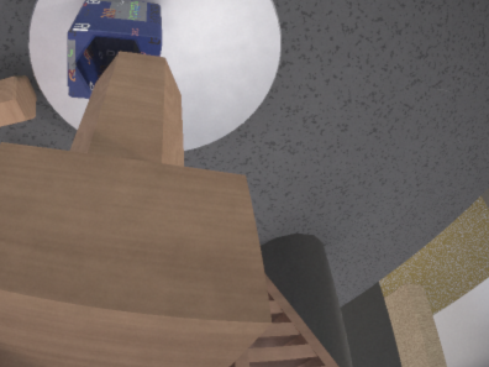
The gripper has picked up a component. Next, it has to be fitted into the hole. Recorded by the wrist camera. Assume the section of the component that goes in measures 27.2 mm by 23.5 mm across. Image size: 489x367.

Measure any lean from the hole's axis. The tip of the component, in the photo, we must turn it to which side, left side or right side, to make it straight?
left

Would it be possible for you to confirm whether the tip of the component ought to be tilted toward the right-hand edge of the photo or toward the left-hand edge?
It ought to be tilted toward the left-hand edge.

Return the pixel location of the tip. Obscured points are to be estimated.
(138, 86)

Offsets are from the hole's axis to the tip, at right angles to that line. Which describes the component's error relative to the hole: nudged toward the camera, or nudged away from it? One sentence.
It's nudged toward the camera.

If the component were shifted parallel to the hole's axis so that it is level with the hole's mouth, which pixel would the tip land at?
(140, 62)

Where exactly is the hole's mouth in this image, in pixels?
(112, 68)

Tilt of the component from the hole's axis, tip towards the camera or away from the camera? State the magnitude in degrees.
4° away

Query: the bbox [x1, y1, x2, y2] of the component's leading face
[102, 54, 175, 116]

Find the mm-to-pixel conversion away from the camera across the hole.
2.4

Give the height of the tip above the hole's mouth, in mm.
16.9

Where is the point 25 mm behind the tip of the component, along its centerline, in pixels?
(131, 130)
